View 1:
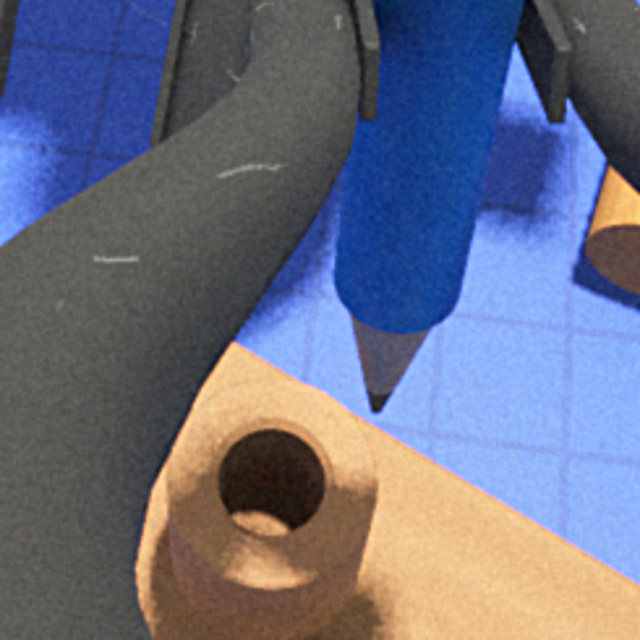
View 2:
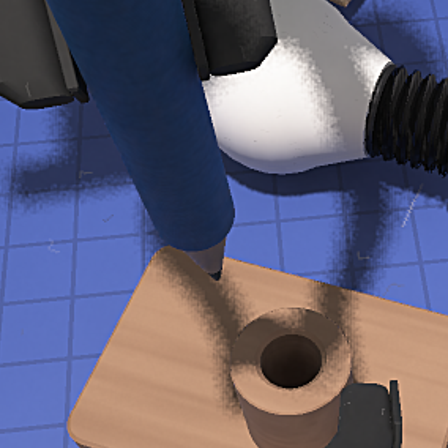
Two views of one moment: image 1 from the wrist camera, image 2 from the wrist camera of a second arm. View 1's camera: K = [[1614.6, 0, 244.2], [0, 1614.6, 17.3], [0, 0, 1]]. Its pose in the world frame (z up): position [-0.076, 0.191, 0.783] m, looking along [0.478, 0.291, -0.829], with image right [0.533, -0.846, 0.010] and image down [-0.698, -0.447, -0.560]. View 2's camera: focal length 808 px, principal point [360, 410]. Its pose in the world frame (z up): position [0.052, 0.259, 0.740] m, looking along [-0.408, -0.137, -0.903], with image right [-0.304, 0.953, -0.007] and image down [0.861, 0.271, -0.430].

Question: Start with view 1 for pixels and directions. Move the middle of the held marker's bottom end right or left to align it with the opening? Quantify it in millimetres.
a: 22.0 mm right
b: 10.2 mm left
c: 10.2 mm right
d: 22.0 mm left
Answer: b
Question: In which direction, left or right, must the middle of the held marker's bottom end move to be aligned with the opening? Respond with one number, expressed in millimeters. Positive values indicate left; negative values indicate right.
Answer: 10.2
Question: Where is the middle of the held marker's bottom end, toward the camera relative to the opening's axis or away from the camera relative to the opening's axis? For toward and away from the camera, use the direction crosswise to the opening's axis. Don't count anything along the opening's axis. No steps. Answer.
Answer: toward
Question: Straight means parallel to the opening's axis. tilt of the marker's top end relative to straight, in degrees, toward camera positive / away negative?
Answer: -11°
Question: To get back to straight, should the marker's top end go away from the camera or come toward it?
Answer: Toward
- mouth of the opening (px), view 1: [271, 478]
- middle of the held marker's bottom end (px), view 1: [376, 409]
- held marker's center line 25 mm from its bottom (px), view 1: [399, 264]
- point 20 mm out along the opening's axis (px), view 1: [276, 418]
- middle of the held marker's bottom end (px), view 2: [217, 277]
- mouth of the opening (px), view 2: [290, 358]
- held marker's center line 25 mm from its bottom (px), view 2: [190, 205]
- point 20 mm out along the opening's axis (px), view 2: [281, 305]
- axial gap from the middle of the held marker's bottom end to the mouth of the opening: 29.3 mm
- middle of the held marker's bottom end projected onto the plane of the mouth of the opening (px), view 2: [240, 359]
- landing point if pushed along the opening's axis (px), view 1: [356, 498]
